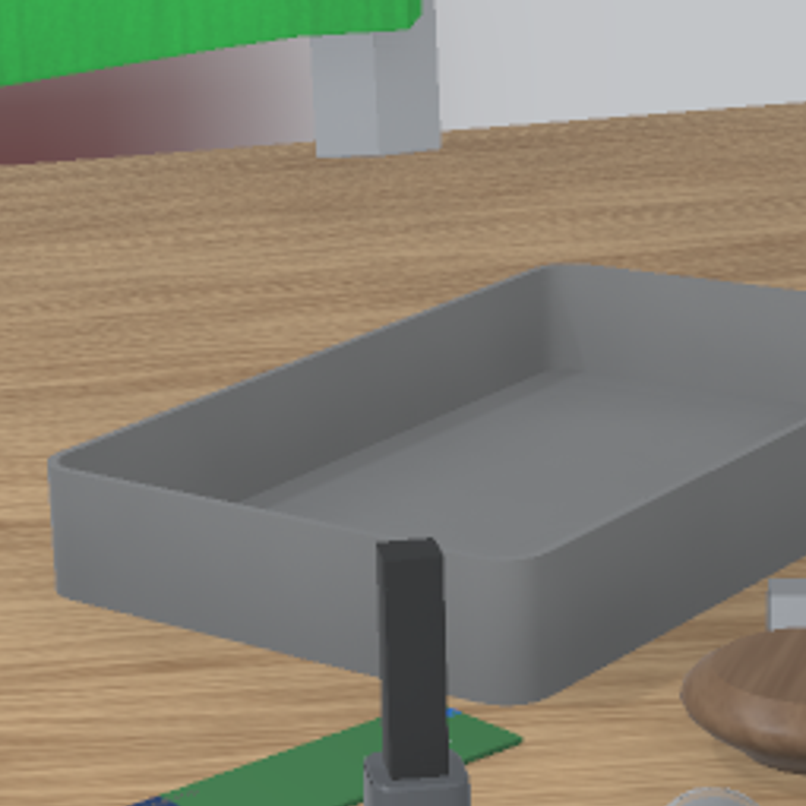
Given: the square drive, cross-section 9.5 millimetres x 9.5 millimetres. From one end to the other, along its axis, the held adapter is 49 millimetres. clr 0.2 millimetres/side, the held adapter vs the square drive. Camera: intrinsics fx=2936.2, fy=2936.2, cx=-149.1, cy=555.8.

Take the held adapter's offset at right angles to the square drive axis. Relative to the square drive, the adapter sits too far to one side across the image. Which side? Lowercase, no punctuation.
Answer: left

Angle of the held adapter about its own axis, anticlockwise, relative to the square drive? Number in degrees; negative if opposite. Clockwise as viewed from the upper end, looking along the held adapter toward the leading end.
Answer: -8

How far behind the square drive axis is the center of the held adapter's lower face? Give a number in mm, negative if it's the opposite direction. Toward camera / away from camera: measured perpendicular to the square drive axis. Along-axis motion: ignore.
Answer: -1

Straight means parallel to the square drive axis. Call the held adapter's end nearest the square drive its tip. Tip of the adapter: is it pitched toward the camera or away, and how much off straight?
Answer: Toward, 7°

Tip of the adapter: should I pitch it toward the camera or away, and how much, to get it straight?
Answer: Away, 7°

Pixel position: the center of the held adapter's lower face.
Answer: (378, 151)

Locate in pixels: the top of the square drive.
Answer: (409, 549)

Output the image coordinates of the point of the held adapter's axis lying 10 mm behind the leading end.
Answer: (375, 85)

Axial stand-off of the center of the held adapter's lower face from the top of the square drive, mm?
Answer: 65 mm

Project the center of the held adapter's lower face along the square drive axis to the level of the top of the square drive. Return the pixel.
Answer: (390, 552)
